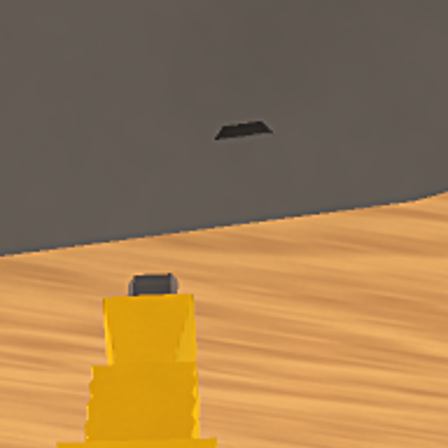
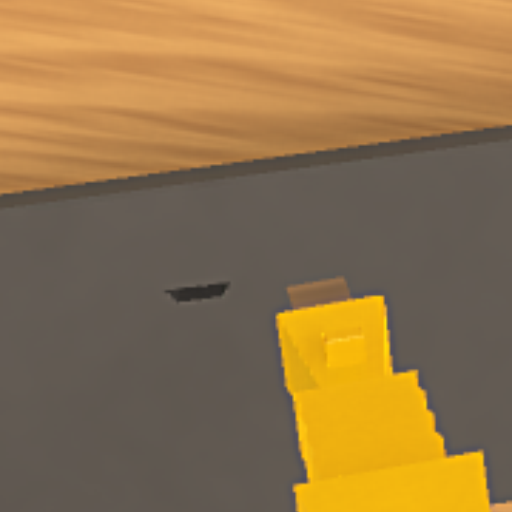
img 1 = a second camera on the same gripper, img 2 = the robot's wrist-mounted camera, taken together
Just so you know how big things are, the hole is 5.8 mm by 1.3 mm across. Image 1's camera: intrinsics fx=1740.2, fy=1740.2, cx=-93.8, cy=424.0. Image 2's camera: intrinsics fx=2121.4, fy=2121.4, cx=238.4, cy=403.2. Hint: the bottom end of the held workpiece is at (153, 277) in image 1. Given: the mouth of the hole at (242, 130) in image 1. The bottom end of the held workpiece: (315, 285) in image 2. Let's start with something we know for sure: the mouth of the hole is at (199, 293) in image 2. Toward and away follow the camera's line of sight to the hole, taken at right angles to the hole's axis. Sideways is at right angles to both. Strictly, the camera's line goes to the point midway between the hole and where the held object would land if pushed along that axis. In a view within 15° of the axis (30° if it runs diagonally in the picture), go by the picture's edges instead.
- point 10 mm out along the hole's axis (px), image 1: (258, 171)
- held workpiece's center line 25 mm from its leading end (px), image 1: (143, 422)
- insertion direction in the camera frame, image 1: [0.01, -0.53, 0.85]
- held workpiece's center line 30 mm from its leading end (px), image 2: (383, 489)
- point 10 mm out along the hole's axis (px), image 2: (195, 352)
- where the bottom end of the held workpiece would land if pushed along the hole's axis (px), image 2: (312, 202)
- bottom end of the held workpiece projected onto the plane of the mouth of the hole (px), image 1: (138, 211)
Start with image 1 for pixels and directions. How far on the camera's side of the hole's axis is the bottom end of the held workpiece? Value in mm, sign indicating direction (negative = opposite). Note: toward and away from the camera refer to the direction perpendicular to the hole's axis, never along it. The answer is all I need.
-5.0
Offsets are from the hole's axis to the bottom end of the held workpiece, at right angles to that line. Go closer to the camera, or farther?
Closer.
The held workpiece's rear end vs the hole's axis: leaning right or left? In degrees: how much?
left, 8 deg
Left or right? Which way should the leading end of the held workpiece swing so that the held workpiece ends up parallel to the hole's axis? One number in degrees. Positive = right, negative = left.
-8
